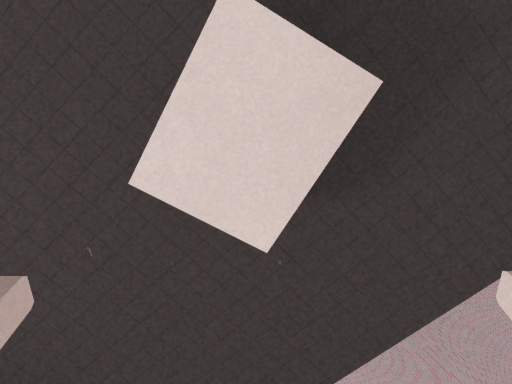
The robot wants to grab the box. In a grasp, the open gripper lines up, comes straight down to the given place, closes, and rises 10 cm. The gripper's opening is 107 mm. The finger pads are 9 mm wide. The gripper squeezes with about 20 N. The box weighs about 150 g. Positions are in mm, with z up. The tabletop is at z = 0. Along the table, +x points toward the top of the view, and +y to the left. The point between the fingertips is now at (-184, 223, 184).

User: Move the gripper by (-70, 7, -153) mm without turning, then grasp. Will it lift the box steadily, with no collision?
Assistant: No.

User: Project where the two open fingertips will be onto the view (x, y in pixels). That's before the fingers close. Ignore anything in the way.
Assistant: (166, 233) and (333, 231)

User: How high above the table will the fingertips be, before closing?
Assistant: 32 mm

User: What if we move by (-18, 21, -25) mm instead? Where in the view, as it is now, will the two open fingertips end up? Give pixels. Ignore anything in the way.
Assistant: (16, 288) and (369, 284)
